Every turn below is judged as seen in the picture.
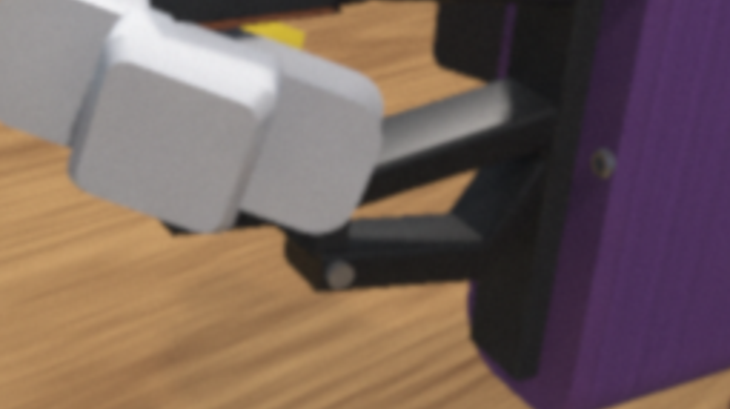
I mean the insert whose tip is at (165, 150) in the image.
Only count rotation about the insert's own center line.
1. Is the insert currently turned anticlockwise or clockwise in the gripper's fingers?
clockwise
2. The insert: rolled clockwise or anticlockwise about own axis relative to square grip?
clockwise
